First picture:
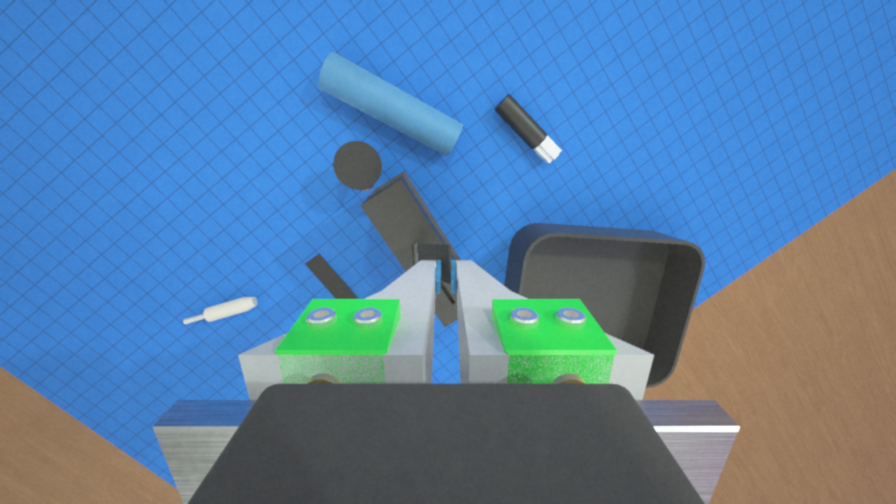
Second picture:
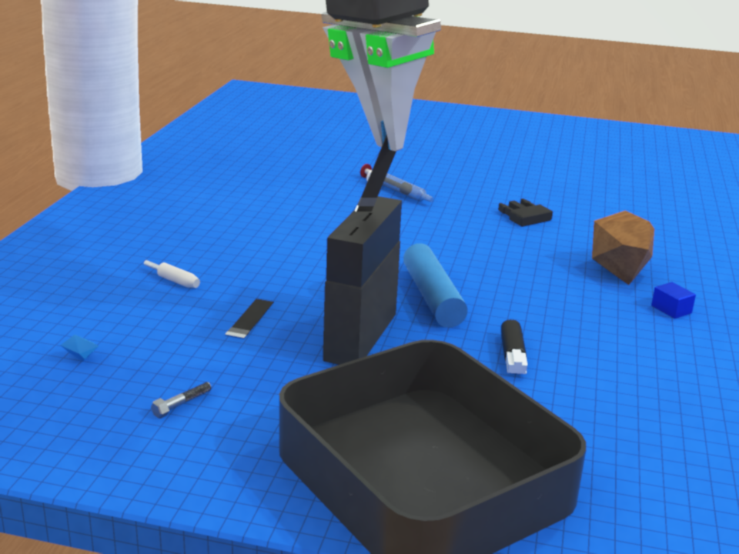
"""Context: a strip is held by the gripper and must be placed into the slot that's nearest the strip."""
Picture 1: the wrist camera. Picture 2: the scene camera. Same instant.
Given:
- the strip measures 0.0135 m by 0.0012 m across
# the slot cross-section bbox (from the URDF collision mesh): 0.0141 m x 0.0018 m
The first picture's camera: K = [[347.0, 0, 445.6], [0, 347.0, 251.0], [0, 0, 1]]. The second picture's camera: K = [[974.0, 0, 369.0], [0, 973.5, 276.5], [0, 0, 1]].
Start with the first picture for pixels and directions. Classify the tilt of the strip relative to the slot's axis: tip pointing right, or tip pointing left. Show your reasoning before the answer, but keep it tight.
Tip at (413, 257)
50 mm back along its center line: (446, 263)
If it were straight, that would be at (415, 297)
The difference has a component of 33.3 px right
At about 2.85 px/mm, that's 33.3 / 2.85 = 11.7 mm
Its rear end leans asin(11.7 / 50) = 14° that way, so its tip points left
Answer: left
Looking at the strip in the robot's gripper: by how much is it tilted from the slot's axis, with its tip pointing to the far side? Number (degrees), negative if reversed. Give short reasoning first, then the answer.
Tip at (413, 257)
50 mm back along its center line: (446, 263)
If it were straight, that would be at (415, 297)
The difference has a component of 28.6 px to the near side
At about 2.67 px/mm, that's 28.6 / 2.67 = 10.7 mm
Its rear end leans asin(10.7 / 50) = 12° that way, so its tip points to the far side
Answer: 12
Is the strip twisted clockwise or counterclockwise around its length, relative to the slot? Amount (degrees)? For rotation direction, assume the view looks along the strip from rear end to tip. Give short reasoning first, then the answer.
Across its tip, its midline runs from (413, 243) to (414, 270)
Matched to the slot, that would run from (406, 245) to (421, 268)
So it's rolled about 31° clockwise
Answer: clockwise, 31°
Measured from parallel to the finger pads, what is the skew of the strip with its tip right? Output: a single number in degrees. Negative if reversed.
-18
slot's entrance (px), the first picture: (421, 255)
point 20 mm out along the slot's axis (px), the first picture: (422, 267)
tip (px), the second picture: (363, 211)
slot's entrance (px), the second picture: (367, 216)
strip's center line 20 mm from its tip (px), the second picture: (374, 183)
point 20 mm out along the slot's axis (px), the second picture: (368, 186)
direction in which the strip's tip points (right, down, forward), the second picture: [-0.36, 0.82, 0.44]
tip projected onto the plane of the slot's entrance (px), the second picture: (363, 214)
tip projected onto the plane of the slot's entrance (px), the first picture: (413, 255)
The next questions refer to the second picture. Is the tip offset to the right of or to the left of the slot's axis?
left
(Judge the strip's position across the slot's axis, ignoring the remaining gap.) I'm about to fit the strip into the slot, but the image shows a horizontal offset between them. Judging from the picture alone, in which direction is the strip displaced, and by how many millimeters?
Left, 2.6 mm.
